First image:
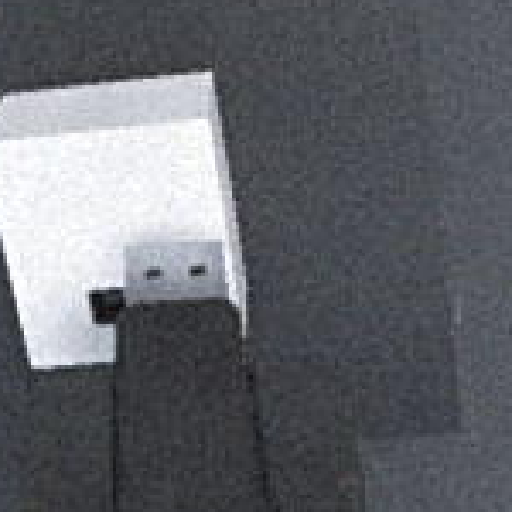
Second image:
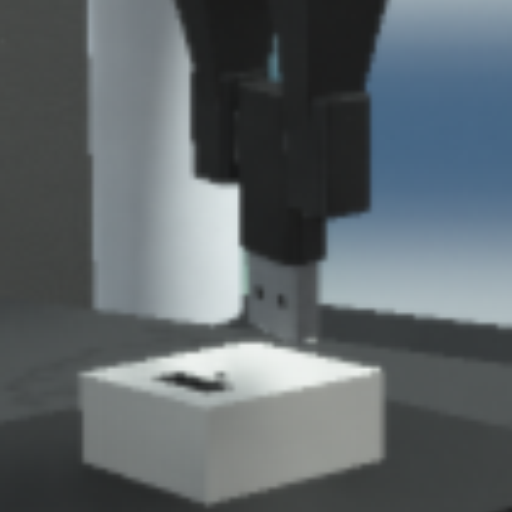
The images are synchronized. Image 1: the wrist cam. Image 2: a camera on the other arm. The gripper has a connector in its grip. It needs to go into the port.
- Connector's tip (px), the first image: (174, 256)
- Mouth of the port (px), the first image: (138, 304)
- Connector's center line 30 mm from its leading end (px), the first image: (186, 452)
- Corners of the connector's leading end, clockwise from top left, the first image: (125, 244), (222, 238), (223, 267), (127, 274)
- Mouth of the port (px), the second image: (193, 382)
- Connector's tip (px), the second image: (283, 330)
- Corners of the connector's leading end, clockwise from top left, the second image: (247, 323), (272, 317), (321, 338), (296, 344)
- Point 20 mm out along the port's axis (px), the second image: (191, 249)
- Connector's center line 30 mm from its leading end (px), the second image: (280, 133)
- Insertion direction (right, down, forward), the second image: [0.02, 0.99, 0.13]
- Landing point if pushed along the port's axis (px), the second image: (284, 378)
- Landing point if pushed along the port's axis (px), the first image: (178, 223)
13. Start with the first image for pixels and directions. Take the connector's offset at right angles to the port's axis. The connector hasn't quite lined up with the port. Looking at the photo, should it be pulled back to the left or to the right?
It should be pulled back to the left.
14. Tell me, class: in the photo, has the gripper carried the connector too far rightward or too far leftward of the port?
It has carried it too far rightward.
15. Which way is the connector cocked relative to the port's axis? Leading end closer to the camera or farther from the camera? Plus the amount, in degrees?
Closer, 3.9°
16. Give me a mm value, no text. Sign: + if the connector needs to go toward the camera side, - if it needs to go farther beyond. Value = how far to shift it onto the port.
-13
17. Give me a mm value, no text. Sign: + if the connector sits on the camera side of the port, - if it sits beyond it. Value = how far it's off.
13
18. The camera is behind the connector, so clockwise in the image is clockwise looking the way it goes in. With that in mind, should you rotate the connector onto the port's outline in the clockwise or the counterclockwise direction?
Rotate it in the counterclockwise direction.
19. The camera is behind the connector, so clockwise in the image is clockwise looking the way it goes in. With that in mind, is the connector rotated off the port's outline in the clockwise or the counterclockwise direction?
It's rotated off in the clockwise direction.
